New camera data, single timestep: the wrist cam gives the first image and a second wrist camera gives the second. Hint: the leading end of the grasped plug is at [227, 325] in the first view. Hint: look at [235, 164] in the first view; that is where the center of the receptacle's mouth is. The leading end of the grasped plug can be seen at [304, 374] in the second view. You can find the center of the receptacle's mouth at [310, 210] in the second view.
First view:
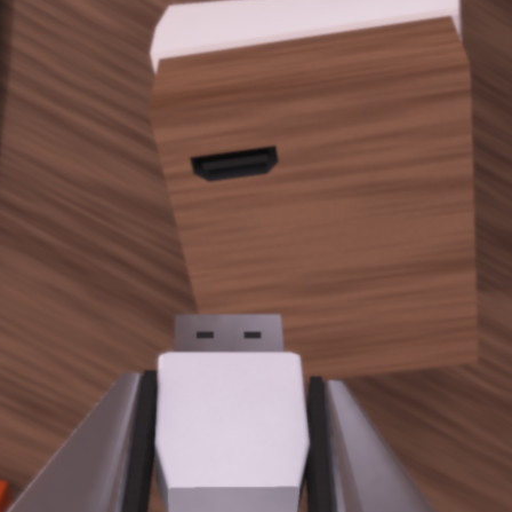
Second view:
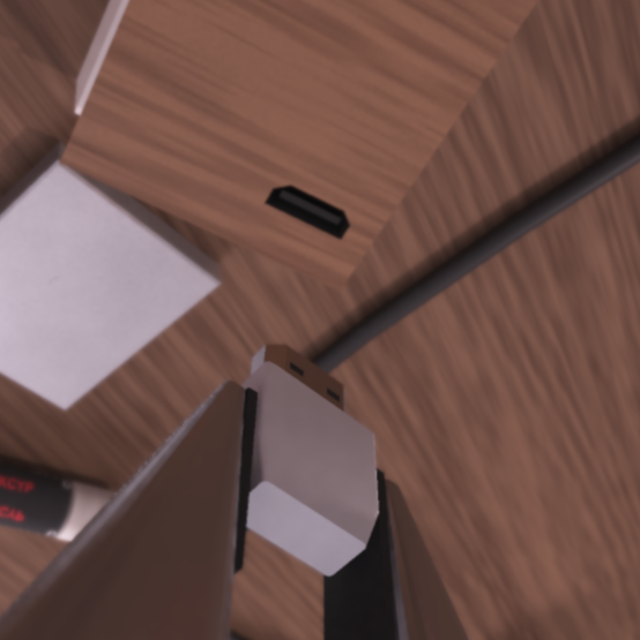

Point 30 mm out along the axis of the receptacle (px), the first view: [230, 268]
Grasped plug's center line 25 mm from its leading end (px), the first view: [232, 471]
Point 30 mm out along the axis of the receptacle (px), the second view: [307, 314]
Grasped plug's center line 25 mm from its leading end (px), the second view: [299, 500]
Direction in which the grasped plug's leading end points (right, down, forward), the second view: [0.01, -0.56, 0.83]
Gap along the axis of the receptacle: 43.5 mm
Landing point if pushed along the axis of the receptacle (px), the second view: [309, 211]
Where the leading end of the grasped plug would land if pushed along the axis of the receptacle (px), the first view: [235, 163]
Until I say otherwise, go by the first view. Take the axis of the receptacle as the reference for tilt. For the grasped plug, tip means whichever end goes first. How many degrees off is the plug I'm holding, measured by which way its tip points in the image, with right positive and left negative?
-3°
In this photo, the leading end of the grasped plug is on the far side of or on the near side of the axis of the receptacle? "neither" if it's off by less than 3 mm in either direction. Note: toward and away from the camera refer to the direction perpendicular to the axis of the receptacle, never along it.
neither
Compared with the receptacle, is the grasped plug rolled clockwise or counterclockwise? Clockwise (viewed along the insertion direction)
Clockwise
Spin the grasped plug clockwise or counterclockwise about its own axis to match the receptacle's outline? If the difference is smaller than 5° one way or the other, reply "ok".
Counterclockwise
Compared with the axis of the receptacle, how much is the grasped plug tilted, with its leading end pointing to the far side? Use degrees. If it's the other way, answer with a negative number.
-3
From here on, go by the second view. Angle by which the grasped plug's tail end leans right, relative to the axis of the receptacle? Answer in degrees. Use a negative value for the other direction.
0
